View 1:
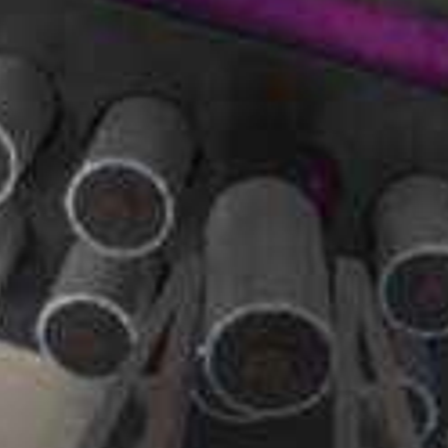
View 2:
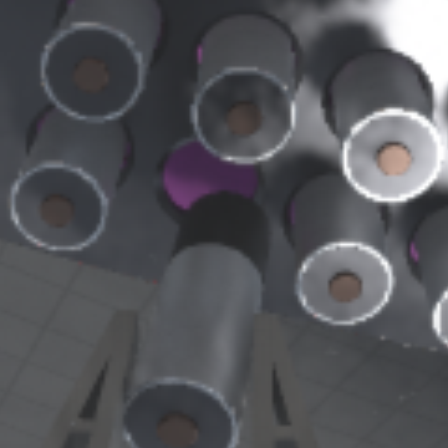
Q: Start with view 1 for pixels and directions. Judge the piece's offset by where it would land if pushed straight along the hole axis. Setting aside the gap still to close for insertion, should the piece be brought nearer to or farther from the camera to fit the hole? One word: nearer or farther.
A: farther
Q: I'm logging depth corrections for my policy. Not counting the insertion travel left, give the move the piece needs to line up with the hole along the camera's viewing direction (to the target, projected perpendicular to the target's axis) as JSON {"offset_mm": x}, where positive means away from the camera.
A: {"offset_mm": 4}
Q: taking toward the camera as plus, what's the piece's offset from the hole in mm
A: +4 mm
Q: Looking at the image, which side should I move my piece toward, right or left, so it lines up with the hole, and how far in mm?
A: Right, 4 mm
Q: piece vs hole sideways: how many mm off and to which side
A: 4 mm, left
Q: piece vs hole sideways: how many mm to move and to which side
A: 4 mm, right
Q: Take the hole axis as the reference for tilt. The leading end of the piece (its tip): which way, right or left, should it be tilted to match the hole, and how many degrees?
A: Right, 5°
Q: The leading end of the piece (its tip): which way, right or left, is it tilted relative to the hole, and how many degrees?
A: Left, 5°
